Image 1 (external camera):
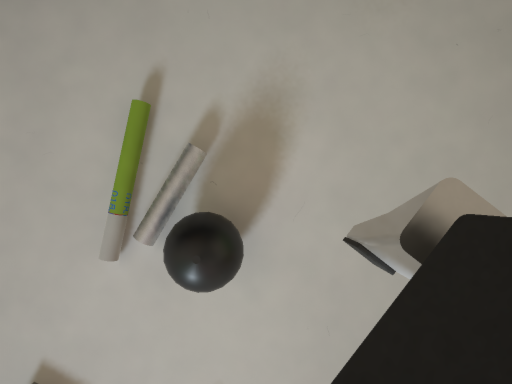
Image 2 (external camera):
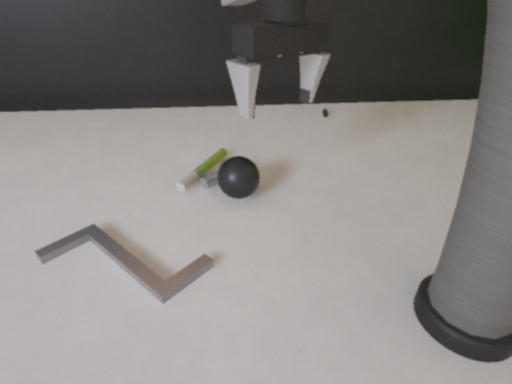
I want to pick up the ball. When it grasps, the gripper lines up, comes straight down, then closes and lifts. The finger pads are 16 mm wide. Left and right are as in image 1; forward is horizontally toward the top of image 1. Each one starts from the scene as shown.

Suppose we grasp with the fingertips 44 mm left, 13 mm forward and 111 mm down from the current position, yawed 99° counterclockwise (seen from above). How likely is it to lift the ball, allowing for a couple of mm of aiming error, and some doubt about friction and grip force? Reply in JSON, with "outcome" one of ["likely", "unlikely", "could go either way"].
{"outcome": "likely"}

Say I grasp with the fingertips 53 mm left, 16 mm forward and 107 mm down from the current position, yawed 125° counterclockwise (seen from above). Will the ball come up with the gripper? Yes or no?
Yes

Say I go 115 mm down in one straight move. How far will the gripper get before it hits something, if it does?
All the way

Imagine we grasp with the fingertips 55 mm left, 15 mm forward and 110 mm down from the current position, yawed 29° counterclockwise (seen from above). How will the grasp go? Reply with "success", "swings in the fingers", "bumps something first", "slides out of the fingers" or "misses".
success

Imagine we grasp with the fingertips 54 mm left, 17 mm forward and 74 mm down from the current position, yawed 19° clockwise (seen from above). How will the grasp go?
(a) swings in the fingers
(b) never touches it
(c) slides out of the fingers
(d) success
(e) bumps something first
b

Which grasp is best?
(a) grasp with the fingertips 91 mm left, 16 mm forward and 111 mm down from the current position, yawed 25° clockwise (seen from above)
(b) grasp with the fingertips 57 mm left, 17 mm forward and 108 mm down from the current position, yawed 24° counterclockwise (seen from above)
(b)
